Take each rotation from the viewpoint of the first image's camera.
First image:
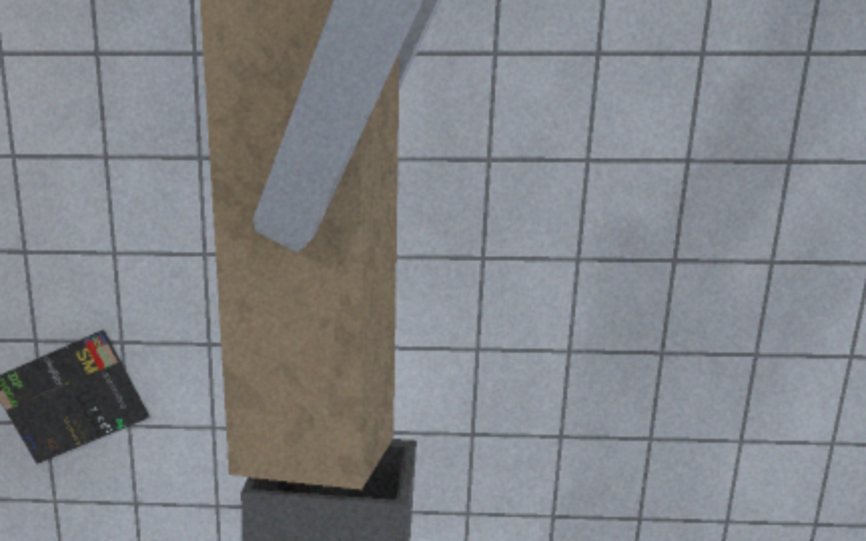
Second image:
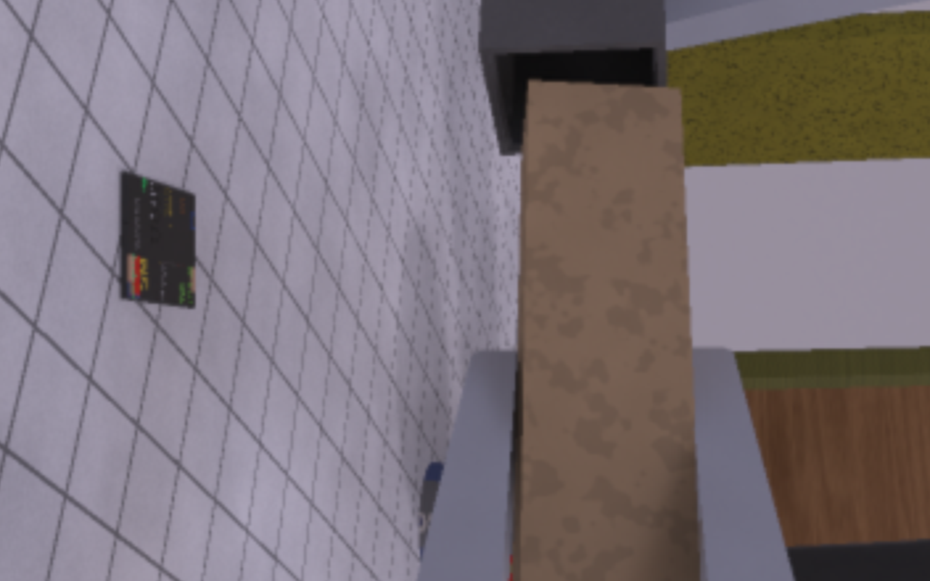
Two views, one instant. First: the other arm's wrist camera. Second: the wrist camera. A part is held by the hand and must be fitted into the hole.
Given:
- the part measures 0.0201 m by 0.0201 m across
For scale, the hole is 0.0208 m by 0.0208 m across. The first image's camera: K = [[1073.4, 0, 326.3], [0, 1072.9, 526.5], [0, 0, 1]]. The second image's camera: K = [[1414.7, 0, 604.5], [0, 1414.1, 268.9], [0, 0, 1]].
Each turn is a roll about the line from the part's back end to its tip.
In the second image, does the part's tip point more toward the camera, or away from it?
away
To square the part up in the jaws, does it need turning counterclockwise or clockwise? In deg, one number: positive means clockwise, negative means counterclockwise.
-6.1
